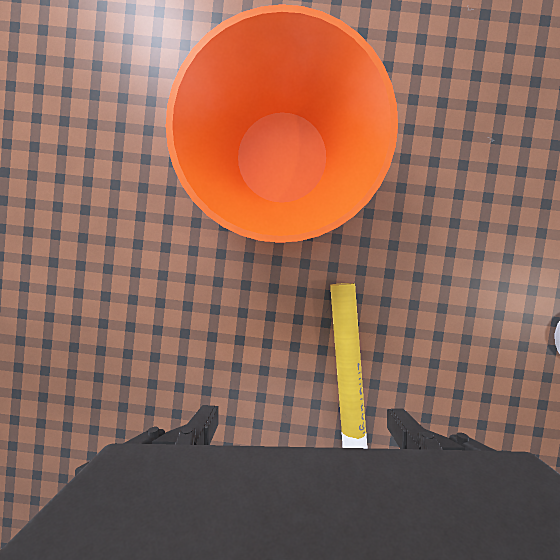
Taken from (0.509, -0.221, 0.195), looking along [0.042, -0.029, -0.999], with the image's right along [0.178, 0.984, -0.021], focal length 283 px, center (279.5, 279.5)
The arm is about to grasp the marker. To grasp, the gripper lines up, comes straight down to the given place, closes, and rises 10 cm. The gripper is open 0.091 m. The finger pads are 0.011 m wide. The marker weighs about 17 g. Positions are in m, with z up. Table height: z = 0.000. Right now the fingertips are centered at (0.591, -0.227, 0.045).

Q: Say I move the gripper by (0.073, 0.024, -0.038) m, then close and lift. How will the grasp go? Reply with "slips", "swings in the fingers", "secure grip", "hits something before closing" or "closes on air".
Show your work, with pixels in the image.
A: Open fingertips: (285, 482) and (418, 485)
Their height above the table: 0.006 m
Way in: clear.
The fingers overlap it by 0.010 m from their tips.
Width at the pads: 0.016 m
Once gripped, the pads press on it head-on.
Weight: about 17 g
Center of mass: (350, 388), 0.067 m horizontally from the middle of where it's gripped
The pads can hold that.
Answer: secure grip
